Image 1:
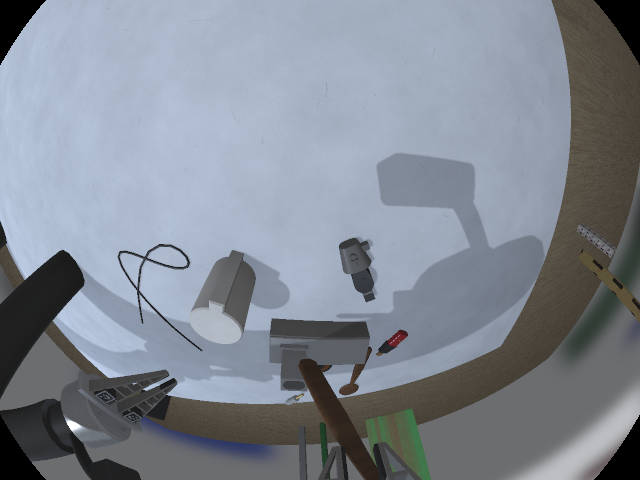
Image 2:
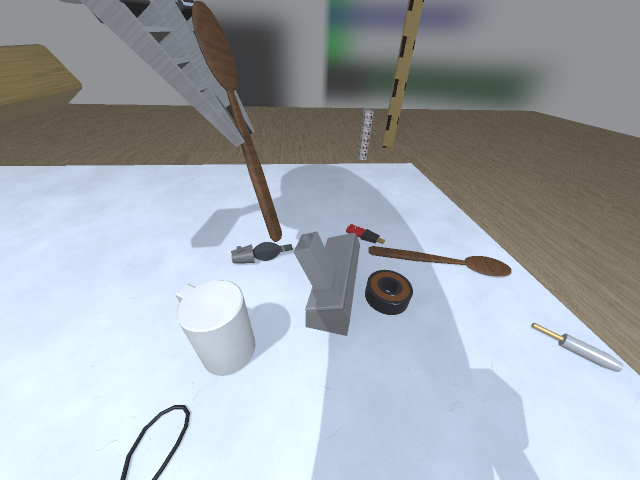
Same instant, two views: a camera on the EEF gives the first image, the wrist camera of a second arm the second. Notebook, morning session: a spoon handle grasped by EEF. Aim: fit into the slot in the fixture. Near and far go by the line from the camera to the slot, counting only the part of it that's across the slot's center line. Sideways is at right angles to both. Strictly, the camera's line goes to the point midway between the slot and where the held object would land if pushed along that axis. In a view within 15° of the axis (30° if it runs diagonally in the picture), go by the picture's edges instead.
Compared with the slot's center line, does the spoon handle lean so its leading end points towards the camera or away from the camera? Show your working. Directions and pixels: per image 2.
If it were straight, the spoon handle would be seen about 64° from end-on
It's seen about 74° from end-on
Its tail end leans 74 - 64 = 10° away from the camera, so its leading end points towards the camera
Final answer: towards
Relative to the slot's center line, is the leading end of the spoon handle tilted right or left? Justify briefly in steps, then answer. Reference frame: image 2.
Leading end at [277, 240]
50 mm back along its center line: [254, 167]
If it were straight, that would be at [239, 174]
The difference has a component of 16.1 px right
At about 1.65 px/mm, that's 16.1 / 1.65 = 9.8 mm
Its tail end leans asin(9.8 / 50) = 11° that way, so its leading end points left
Final answer: left
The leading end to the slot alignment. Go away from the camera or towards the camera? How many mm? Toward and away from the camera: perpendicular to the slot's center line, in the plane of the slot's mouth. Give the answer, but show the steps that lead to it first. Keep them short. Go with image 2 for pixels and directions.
Image 2: leading end at [277, 240], slot at [305, 241]
Image 1: leading end at [305, 360], slot at [294, 385]
Let g be the gap along the axis, d the offset away from image 2's camera, and s the offset to the right in image 2
s ≈ -15.8 mm
In image 2 it looks 9.3 mm out along the axis: 0.87 g + 0.49 d + 0.03 s = 9.3
In image 1 it looks 7.2 mm across the axis (right is positive): 0.86 d + 0.52 s = 7.2
Solving: g = 1.1 mm, d = 17.9 mm
Final answer: 17.9 mm towards
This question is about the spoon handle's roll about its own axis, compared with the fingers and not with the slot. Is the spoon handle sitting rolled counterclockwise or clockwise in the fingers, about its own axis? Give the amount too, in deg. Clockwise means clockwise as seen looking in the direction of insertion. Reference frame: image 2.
7 degrees clockwise
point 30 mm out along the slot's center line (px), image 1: [294, 418]
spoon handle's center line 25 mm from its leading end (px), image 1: [319, 388]
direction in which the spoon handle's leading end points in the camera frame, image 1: [-0.35, -0.18, 0.92]
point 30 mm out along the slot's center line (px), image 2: [285, 200]
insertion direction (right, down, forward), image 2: [0.36, 0.78, 0.51]
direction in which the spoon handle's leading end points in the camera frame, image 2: [0.24, 0.92, 0.31]
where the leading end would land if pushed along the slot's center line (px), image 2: [278, 241]
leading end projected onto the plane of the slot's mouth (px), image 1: [305, 359]
